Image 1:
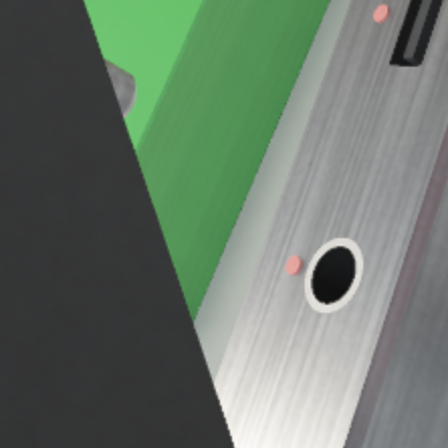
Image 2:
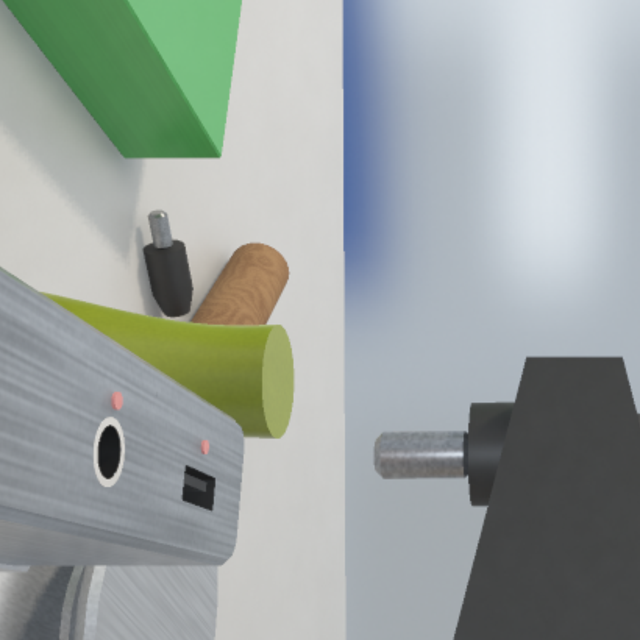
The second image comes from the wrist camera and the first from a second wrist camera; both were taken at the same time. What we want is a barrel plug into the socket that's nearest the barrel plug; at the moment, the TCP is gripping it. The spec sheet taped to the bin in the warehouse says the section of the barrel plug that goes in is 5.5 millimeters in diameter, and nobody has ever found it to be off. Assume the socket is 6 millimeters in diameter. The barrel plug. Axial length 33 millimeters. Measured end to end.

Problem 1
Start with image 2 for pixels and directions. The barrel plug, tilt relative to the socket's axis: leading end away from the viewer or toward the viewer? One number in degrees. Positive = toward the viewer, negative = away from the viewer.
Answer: 1
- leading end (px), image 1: (123, 103)
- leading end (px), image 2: (376, 455)
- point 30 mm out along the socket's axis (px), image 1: (97, 143)
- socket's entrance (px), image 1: (333, 275)
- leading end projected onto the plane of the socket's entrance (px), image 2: (127, 455)
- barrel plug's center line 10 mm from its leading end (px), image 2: (463, 454)
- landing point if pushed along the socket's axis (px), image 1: (345, 230)
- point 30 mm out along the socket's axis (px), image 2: (379, 452)

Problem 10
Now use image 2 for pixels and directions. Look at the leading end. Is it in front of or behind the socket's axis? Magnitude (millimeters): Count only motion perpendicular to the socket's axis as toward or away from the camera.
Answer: behind, 4.7 mm

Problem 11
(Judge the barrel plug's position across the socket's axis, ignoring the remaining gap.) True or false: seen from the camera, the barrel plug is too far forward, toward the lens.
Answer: False
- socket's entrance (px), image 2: (109, 452)

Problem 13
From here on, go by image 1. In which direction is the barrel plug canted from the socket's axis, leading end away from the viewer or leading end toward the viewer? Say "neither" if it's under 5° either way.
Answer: neither
